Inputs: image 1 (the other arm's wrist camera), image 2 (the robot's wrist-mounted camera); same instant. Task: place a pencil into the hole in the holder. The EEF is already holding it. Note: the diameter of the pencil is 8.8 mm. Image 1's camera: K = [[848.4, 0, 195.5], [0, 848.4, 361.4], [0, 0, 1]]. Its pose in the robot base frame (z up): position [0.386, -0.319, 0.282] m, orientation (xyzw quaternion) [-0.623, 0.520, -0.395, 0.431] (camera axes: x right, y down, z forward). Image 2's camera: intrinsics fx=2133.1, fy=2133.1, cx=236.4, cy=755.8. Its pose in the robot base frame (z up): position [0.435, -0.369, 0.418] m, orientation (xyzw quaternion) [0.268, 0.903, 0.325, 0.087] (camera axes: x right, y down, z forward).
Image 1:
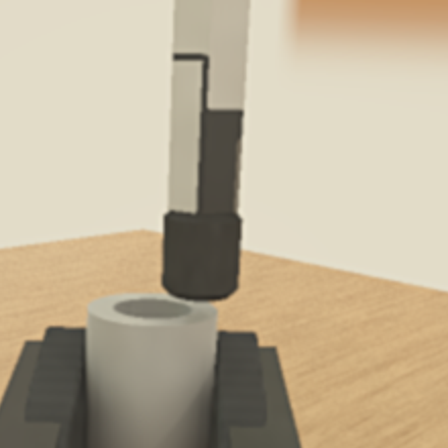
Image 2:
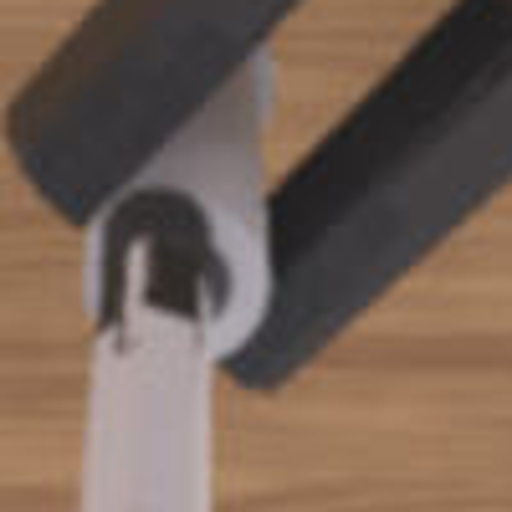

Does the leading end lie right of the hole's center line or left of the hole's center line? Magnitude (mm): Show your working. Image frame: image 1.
Leading end at x=199, y=295, hole at x=152, y=308
Gap along the axis ≈ 2.6 mm
Pushed straight in, it lands at x=198, y=316
Its miss has a component of 46.1 px right
Scale that way ≈ 8.61 px/mm
Offset = 46.1 / 8.61 = 5.4 mm
So: Right, 5.4 mm
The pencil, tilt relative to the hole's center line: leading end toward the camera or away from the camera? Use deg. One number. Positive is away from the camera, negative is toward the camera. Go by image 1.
0
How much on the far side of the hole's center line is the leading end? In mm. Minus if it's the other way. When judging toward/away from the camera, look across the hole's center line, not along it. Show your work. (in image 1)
Image 1: leading end at x=199, y=295, hole at x=152, y=308
Image 2: leading end at x=158, y=232, hole at x=176, y=285
Let g be the gap along the axis, d the offset away from image 1's camera, and s the offset to the right in image 1
s ≈ 5.4 mm
In image 1 it looks 1.7 mm out along the axis: 0.97 g + 0.25 d - 0.01 s = 1.7
In image 2 it looks -1.6 mm across the axis (right is positive): -0.72 d - 0.7 s = -1.6
Solving: g = 2.6 mm, d = -3.0 mm
So: -3.0
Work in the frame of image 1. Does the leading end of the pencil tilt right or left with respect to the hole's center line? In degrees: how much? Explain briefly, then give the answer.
Leading end at x=199, y=295
20 mm back along its center line: x=207, y=111
If it were straight, that would be at x=208, y=111
The difference has a component of 0.7 px left
At about 9.4 px/mm, that's 0.7 / 9.4 = 0.1 mm
Its back end leans asin(0.1 / 20) = 0° that way
So: 0 deg
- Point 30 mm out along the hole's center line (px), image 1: x=161, y=36
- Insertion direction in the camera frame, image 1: [-0.05, 0.95, 0.31]
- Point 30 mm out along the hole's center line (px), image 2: x=172, y=478
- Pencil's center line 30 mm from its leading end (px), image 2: x=149, y=427
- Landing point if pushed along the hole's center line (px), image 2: x=158, y=217
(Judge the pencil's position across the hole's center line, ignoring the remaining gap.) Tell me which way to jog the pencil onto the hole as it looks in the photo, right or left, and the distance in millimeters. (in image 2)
Right, 1.6 millimeters
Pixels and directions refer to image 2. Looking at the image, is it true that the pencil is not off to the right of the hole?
Yes
